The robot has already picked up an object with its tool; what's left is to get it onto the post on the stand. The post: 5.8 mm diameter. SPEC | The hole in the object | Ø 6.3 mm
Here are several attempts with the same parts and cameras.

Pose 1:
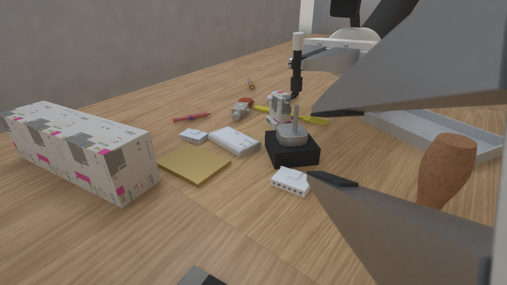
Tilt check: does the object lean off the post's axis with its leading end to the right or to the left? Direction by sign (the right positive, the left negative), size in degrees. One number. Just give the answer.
2
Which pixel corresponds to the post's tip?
[296, 105]

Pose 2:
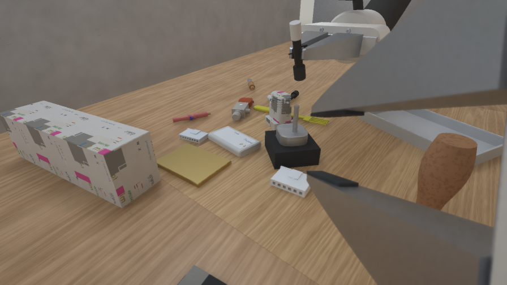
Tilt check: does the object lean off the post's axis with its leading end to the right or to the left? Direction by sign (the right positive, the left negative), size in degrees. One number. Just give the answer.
9
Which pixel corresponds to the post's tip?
[296, 105]

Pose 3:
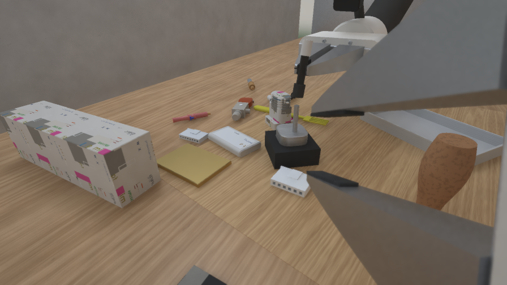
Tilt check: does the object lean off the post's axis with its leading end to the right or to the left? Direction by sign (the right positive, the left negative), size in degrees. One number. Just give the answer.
-6
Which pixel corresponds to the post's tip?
[296, 105]

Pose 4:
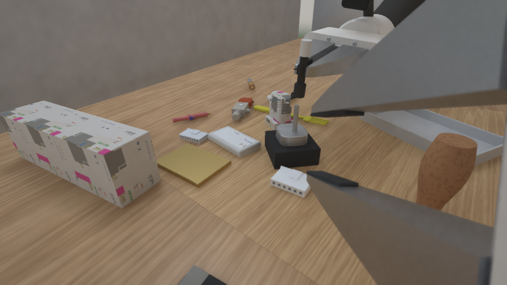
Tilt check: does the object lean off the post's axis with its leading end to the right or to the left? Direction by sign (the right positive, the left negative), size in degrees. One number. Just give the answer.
-3
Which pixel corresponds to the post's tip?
[296, 105]

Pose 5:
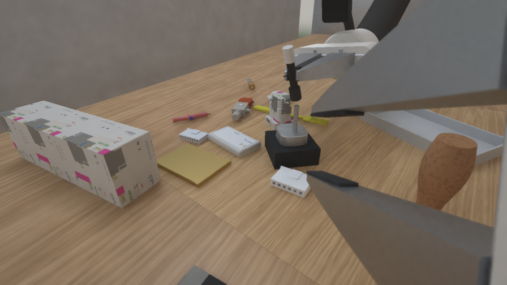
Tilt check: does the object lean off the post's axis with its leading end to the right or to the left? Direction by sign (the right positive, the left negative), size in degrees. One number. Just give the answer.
12
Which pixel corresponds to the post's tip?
[296, 105]
